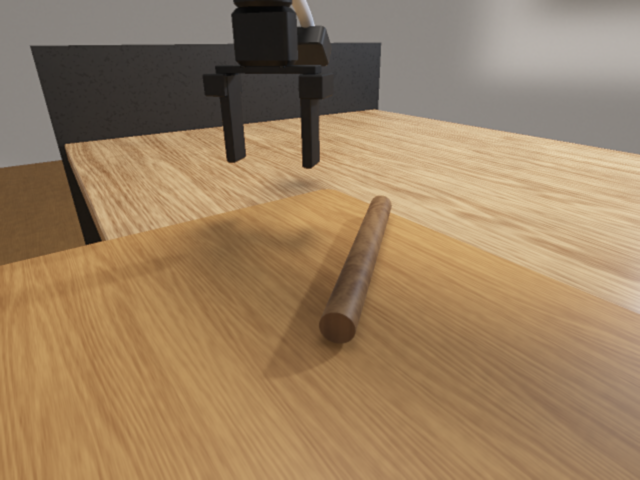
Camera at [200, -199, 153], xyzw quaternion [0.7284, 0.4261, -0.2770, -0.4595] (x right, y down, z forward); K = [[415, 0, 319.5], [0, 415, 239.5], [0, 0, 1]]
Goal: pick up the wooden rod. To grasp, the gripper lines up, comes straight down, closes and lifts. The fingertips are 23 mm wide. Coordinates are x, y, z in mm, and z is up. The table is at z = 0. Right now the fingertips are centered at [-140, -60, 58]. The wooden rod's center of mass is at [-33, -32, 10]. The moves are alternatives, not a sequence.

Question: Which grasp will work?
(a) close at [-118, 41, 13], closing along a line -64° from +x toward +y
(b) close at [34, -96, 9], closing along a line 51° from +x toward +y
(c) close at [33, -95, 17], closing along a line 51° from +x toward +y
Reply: (b)

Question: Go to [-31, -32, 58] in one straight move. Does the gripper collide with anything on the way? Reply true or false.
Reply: false

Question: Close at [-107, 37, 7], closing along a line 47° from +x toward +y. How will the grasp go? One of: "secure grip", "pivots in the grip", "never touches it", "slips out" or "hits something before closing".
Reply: secure grip

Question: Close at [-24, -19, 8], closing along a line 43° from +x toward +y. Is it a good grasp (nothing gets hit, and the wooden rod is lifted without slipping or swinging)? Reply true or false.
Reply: true

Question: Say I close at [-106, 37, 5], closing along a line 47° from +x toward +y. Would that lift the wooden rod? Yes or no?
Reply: Yes

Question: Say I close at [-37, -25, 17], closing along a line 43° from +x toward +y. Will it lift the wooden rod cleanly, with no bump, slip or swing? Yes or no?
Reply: No
